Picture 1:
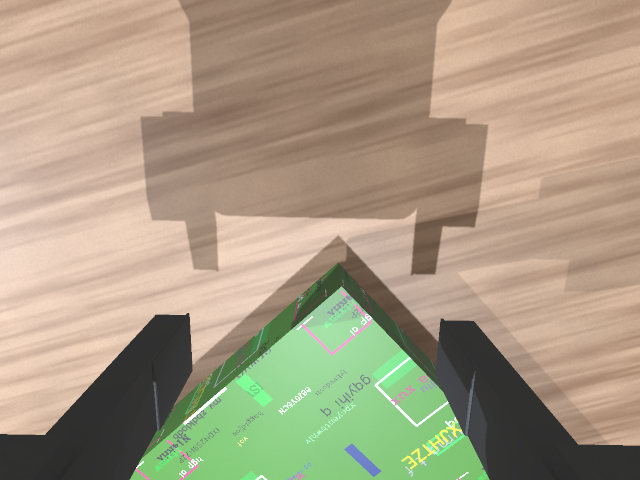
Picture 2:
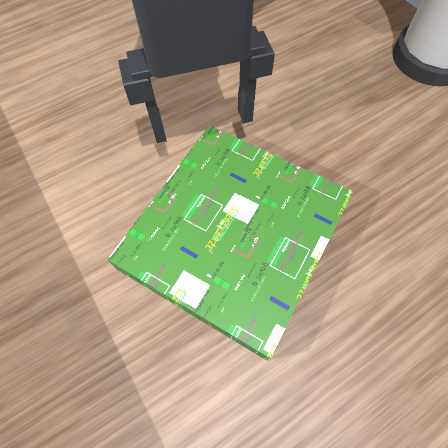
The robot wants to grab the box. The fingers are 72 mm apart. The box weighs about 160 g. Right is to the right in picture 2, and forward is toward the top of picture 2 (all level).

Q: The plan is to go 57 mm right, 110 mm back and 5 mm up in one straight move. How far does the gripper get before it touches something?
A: All the way
